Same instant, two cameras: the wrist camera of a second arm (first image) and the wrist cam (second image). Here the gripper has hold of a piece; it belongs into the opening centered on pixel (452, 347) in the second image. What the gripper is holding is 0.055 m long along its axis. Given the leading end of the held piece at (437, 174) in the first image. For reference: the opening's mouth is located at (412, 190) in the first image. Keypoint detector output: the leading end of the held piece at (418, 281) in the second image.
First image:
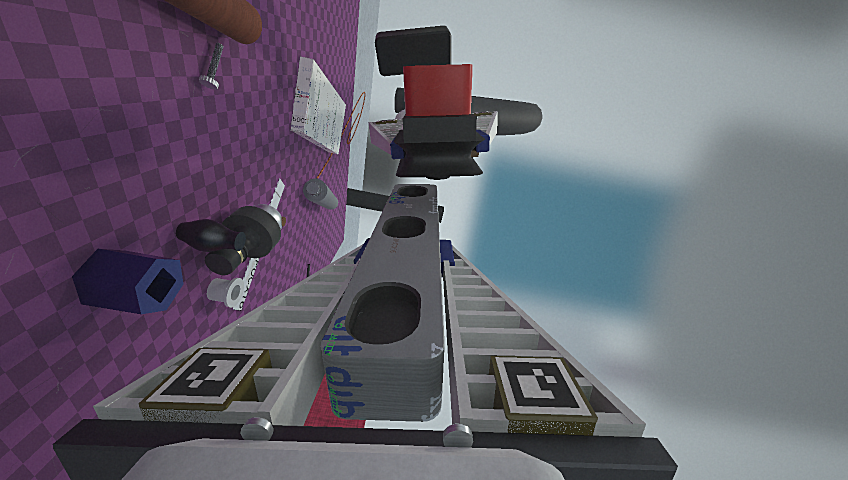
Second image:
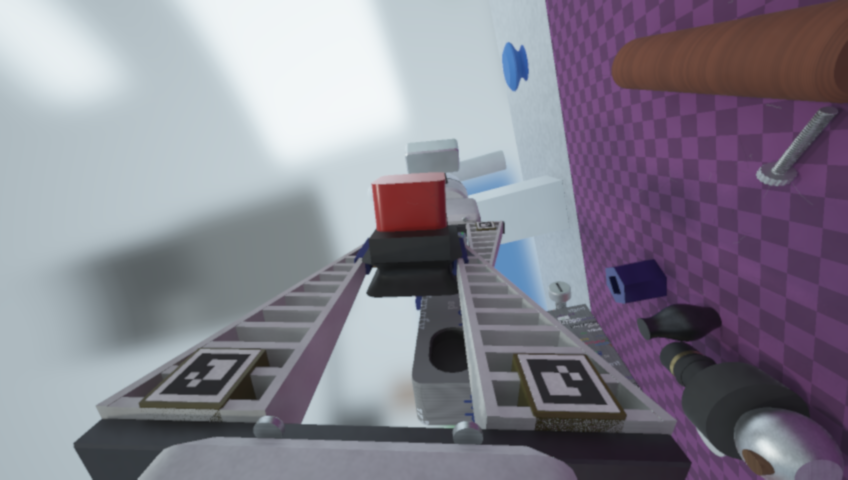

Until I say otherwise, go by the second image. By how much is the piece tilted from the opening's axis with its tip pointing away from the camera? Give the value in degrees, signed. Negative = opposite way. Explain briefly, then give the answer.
If it were straight, the piece would be seen about 62° from end-on
It's seen about 64° from end-on
Its tail end leans 64 - 62 = 2° further from the camera, so its tip points nearer to the camera
Final answer: -2

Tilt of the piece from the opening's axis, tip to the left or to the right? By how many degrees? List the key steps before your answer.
Tip at (418, 281)
50 mm back along its center line: (411, 187)
If it were straight, that would be at (406, 188)
The difference has a component of 4.2 px to the right
At about 2.09 px/mm, that's 4.2 / 2.09 = 2.0 mm
Its tail end leans asin(2.0 / 50) = 2° that way, so its tip points to the left
Final answer: 2° left

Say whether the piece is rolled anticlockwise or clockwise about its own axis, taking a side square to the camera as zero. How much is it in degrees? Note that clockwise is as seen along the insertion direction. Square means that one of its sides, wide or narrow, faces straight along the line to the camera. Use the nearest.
5° clockwise

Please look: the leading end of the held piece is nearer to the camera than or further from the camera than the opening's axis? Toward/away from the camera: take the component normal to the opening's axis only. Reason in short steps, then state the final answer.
The second image: tip at (418, 281), opening at (452, 347)
The first image: tip at (437, 174), opening at (412, 190)
Let g be the gap along the axis, d the offset away from the second image's camera, and s the offset to the right in the second image
s ≈ -13.4 mm
In the second image it looks 34.4 mm out along the axis: 0.76 g + 0.65 d + 0.04 s = 34.4
In the first image it looks 9.3 mm out along the axis: 0.97 g - 0.26 d - 0.01 s = 9.3
Solving: g = 18.2 mm, d = 32.5 mm
Final answer: further
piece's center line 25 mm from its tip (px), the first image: (437, 129)
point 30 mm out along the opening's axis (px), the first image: (412, 146)
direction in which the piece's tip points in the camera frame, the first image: [0.03, 0.89, 0.45]
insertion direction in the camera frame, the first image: [-0.01, 0.91, 0.41]
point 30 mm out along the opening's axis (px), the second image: (447, 290)
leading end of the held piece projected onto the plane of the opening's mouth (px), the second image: (421, 310)
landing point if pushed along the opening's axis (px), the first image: (436, 204)
